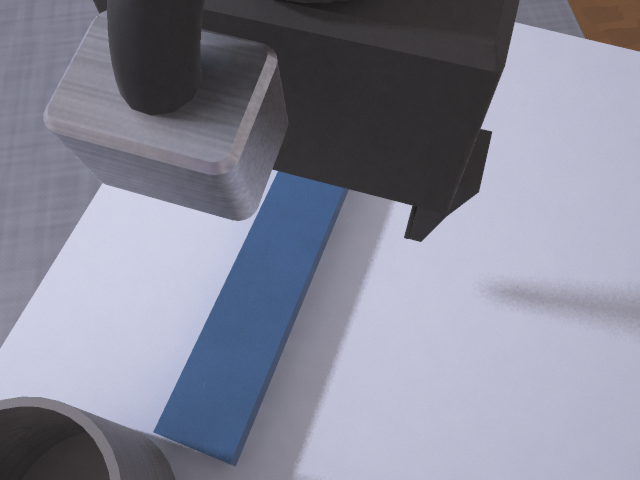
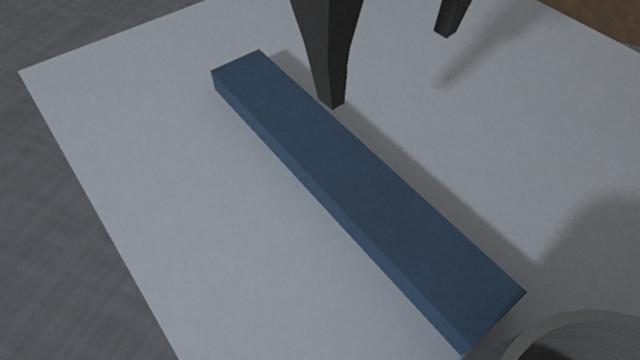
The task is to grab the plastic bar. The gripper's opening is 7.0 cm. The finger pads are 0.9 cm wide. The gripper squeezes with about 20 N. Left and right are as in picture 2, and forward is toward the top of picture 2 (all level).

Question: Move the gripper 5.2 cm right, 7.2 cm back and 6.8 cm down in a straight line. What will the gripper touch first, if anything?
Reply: The plastic bar
